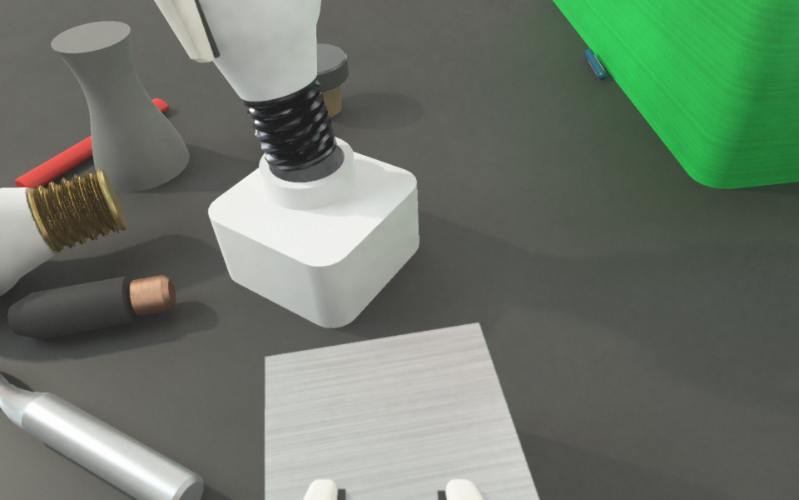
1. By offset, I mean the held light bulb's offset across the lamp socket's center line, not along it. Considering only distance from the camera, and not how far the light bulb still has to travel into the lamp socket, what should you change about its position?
Move it farther from the camera
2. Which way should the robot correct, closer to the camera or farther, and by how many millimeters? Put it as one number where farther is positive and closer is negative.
+1.0 mm
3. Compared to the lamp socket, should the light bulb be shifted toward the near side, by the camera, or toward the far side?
Toward the far side, 1.0 mm.
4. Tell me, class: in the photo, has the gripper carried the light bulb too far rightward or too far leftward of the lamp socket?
It has carried it too far leftward.
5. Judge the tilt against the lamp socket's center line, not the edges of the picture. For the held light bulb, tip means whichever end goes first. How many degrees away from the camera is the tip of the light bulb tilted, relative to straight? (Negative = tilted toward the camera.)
-6.8°
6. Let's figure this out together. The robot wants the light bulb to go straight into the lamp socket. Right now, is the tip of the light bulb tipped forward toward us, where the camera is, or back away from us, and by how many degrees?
Forward toward us, 6.8 degrees.
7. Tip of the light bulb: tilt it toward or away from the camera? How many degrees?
Away, 6.8°
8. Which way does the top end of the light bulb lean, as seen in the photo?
Left
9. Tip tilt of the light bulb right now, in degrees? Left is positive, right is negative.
-7.7°
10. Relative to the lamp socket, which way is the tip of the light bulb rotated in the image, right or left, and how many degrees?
Right, 7.7 degrees
